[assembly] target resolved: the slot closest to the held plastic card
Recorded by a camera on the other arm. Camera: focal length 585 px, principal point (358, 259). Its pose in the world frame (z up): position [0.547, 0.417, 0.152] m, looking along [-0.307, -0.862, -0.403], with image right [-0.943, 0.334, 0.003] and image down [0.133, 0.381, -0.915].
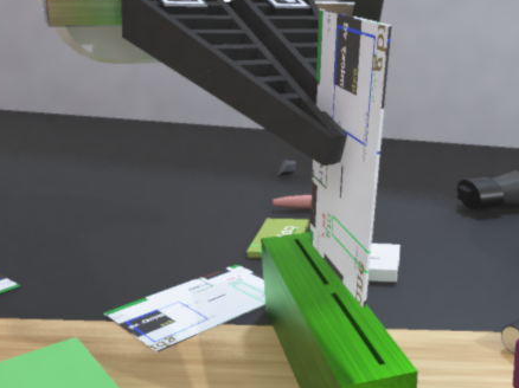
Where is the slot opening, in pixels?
(355, 324)
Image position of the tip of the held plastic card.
(334, 271)
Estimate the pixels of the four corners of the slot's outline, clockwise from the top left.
(330, 293), (335, 292), (385, 363), (379, 364)
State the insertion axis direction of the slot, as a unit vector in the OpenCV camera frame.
[0.00, 0.91, 0.40]
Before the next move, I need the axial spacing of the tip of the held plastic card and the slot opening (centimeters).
2.08 cm
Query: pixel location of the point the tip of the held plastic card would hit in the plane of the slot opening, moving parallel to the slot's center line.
(335, 321)
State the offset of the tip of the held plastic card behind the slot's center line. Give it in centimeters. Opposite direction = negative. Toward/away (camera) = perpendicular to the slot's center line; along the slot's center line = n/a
0.29
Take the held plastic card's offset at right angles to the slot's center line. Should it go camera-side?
Yes.
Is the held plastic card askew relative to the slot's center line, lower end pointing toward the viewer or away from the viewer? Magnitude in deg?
away, 2°
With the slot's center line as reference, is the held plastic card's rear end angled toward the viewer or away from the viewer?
toward
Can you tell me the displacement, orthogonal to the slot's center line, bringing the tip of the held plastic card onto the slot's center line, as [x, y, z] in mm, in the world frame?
[-6.1, 5.0, 0.0]
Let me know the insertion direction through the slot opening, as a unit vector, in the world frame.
[0.00, 0.00, -1.00]
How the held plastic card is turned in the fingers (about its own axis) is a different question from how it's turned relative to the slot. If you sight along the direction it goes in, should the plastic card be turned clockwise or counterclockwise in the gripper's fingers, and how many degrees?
Counterclockwise, 13 degrees
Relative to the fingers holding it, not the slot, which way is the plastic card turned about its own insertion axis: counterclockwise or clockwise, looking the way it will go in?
Clockwise
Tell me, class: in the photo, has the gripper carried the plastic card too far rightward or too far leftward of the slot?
It has carried it too far leftward.
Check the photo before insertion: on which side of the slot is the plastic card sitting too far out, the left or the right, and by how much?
The left, 7.4 mm
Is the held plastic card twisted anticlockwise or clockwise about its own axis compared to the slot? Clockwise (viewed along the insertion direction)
anticlockwise
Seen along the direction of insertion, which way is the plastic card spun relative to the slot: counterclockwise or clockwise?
It's spun counterclockwise.
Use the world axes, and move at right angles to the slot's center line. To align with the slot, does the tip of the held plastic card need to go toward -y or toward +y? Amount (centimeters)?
+y, 0.50 cm
